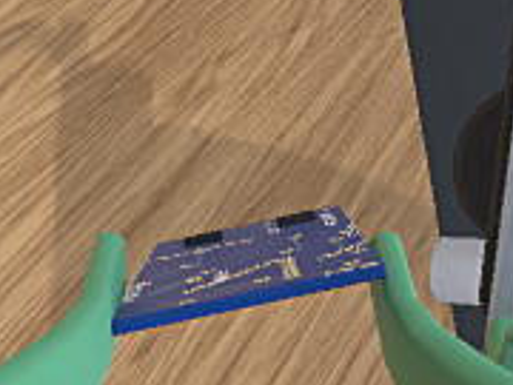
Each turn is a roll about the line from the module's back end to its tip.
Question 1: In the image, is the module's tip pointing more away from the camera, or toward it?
away

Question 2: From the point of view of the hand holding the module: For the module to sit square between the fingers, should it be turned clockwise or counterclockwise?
clockwise
